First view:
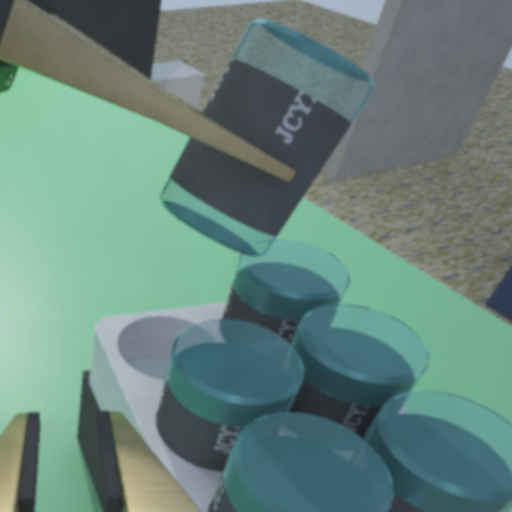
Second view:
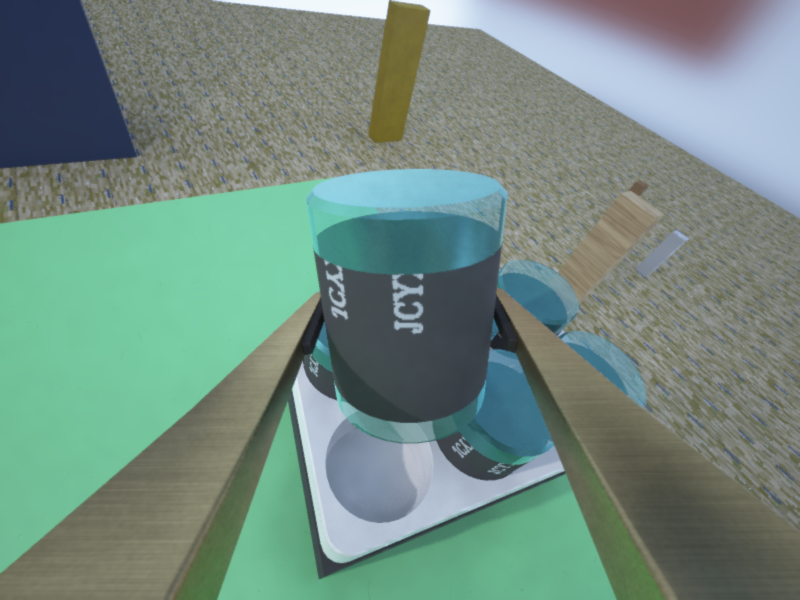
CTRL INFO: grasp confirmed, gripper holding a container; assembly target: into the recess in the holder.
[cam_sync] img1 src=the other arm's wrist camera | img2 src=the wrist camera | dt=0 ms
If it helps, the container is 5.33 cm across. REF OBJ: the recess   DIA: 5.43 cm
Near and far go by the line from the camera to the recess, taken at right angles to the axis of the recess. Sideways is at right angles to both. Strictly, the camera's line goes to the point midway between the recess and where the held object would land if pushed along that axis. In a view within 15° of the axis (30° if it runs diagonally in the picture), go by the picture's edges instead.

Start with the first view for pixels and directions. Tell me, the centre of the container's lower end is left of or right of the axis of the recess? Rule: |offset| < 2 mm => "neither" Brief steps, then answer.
Lower end at (210,228), recess at (168,346)
Gap along the axis ≈ 66.8 mm
Pushed straight in, it lands at (181,346)
Its miss has a component of 12.7 px right
Scale that way ≈ 1.93 px/mm
Offset = 12.7 / 1.93 = 6.6 mm
=> Right
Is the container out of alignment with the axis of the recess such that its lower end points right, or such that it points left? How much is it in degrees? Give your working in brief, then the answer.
Lower end at (210,228)
50 mm back along its center line: (278,111)
If it were straight, that would be at (239,105)
The difference has a component of 41.6 px right
At about 2.64 px/mm, that's 41.6 / 2.64 = 15.8 mm
Its top leans asin(15.8 / 50) = 18° that way, so its lower end points left
=> Left, 18°
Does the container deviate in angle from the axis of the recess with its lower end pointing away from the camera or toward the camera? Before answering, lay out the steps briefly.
If it were straight, the container would be seen about 63° from end-on
It's seen about 81° from end-on
Its top leans 81 - 63 = 18° away from the camera, so its lower end points toward the camera
=> Toward
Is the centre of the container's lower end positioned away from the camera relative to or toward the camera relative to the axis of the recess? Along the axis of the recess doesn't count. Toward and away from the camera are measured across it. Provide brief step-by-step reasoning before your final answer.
The first view: lower end at (210,228), recess at (168,346)
The second view: lower end at (409,386), recess at (380,459)
Let g be the gap along the axis, d the offset away from the first view's camera, and s the offset to the right in the first view
s ≈ 6.6 mm
In the first view it looks 54.2 mm out along the axis: 0.79 g + 0.61 d - 0.01 s = 54.2
In the second view it looks -4.5 mm across the axis (right is positive): -0.93 d - 0.36 s = -4.5
Solving: g = 66.9 mm, d = 2.3 mm
=> Away
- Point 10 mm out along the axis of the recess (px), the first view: (172,331)
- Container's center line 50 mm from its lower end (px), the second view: (407,260)
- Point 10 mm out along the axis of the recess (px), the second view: (384,453)
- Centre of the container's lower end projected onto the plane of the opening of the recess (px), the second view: (379,444)
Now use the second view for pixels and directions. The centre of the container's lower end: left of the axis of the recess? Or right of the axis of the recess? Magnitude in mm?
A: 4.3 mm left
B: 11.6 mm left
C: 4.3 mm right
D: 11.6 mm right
A
